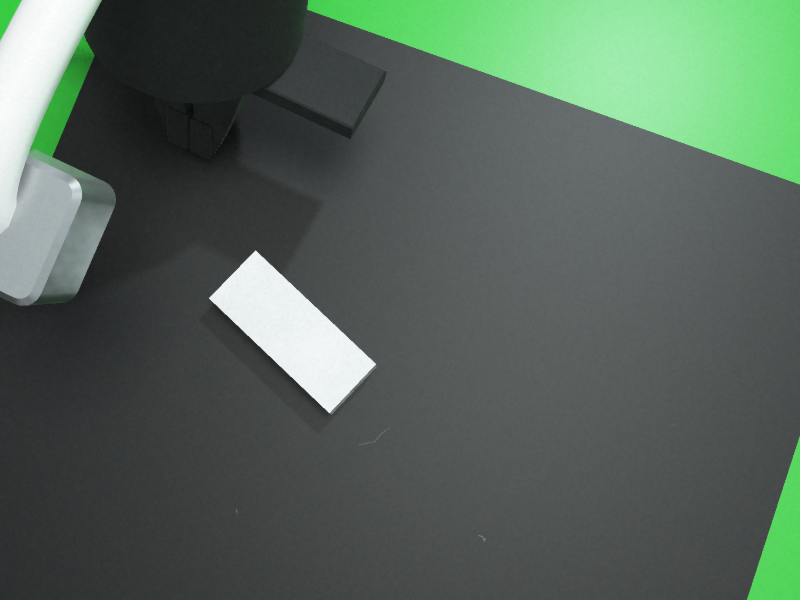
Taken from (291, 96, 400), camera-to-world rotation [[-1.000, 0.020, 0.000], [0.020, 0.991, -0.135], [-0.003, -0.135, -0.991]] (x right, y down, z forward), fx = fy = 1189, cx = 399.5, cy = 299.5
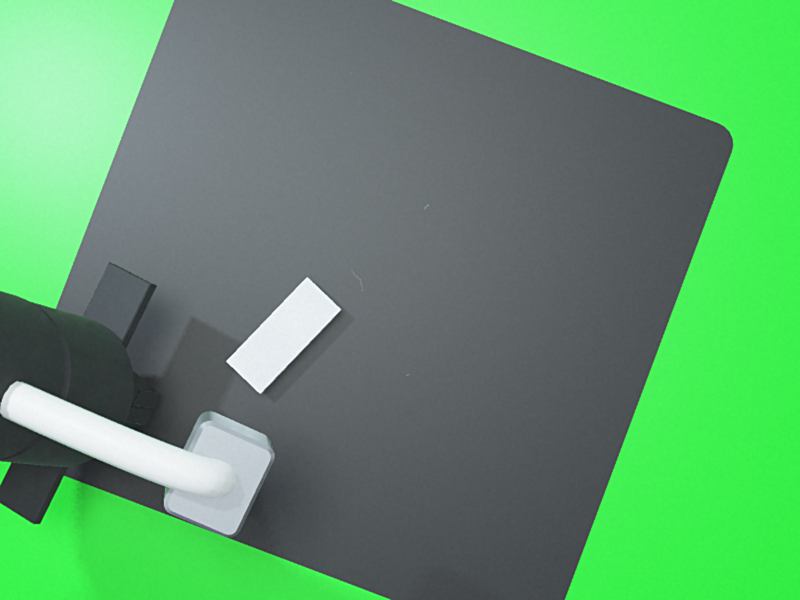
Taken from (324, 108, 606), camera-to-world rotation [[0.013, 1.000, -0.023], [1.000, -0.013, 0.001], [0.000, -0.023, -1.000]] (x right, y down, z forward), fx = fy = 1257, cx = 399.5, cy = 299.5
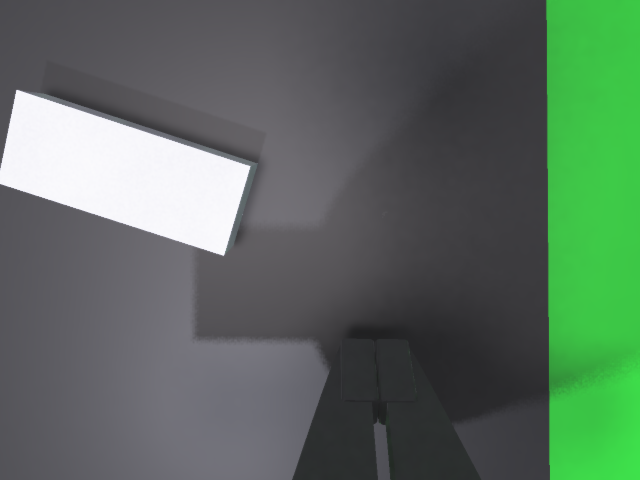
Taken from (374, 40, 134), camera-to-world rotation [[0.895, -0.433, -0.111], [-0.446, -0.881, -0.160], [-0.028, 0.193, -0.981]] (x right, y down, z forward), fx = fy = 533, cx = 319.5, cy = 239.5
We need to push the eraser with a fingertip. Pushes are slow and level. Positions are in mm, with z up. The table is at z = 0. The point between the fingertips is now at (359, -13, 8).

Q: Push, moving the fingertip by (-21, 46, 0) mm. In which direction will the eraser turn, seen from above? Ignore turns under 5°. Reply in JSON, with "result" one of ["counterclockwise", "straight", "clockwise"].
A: {"result": "straight"}
